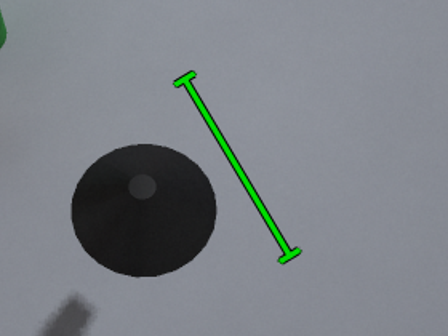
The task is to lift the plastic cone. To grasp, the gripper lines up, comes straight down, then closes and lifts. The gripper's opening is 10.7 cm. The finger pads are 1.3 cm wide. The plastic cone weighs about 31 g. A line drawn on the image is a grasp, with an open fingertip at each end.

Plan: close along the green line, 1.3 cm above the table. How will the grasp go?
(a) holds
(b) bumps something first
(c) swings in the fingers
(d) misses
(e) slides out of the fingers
d
